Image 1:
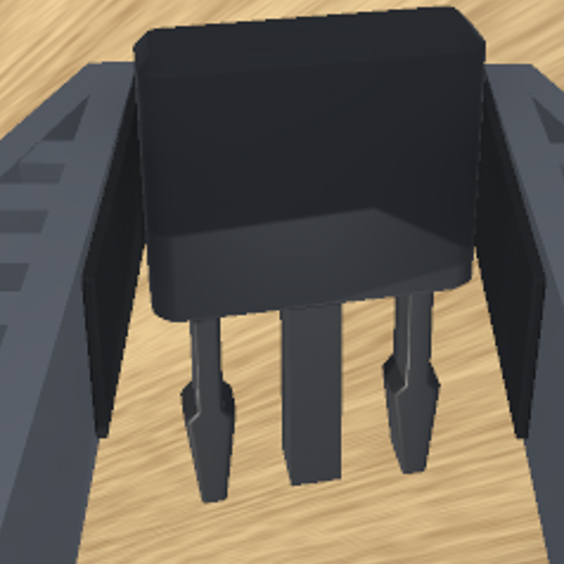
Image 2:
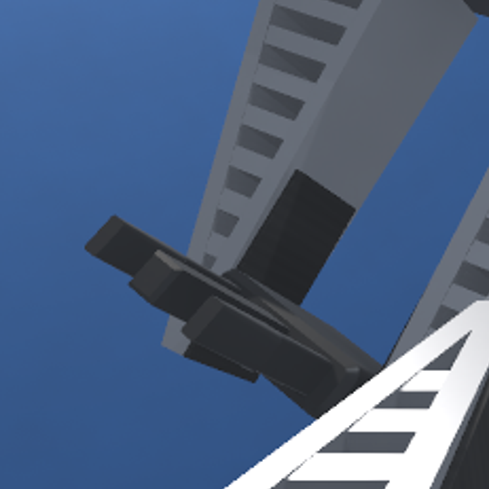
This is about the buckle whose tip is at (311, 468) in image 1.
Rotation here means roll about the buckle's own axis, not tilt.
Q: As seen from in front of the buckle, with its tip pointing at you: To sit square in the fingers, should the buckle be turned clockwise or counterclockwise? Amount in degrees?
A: counterclockwise, 10.4 degrees
